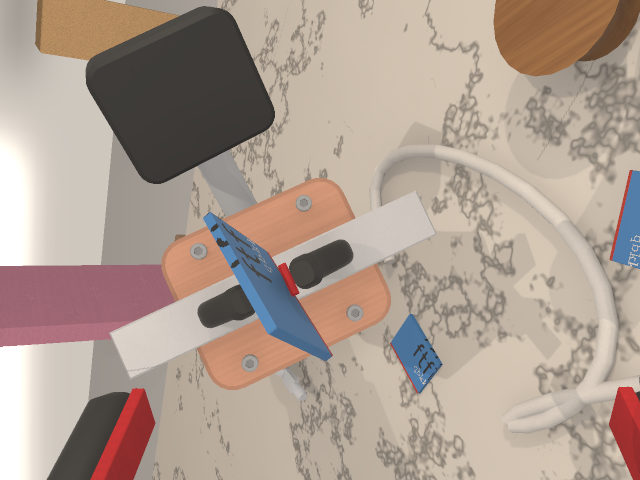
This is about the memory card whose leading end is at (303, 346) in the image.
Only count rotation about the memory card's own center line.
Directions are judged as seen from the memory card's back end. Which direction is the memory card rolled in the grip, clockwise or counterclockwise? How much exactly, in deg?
17° clockwise
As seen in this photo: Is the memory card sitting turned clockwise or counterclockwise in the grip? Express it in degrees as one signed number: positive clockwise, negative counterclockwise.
-17
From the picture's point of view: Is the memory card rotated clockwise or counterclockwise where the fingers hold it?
Counterclockwise
